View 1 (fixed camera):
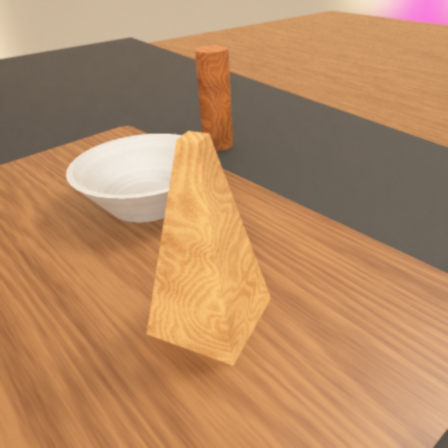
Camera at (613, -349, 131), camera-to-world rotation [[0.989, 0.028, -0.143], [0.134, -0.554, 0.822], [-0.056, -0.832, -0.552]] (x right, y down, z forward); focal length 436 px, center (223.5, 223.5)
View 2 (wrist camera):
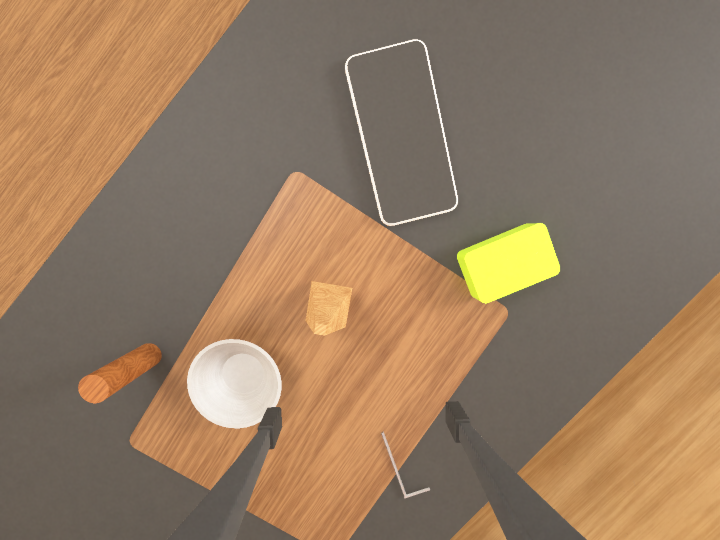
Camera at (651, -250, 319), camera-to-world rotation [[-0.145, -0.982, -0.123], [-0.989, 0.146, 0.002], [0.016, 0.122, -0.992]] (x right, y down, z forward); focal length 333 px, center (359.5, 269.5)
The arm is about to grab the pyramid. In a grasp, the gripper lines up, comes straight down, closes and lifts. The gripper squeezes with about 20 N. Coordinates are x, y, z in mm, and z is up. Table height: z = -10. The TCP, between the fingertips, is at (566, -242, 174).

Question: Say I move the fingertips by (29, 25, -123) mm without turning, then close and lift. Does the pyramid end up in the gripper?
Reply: No.

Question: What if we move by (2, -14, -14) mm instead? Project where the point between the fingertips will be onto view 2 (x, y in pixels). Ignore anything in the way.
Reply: (390, 392)

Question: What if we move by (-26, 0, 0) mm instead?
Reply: (371, 466)
